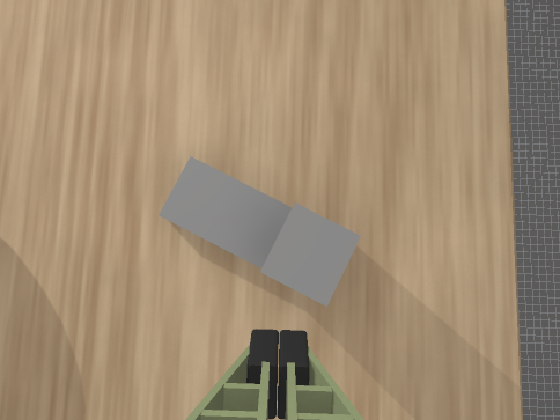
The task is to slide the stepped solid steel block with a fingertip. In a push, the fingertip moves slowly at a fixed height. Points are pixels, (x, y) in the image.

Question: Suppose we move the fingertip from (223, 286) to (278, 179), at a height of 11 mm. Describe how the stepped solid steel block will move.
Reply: It slides, and turns clockwise by about 55° (seen from above).
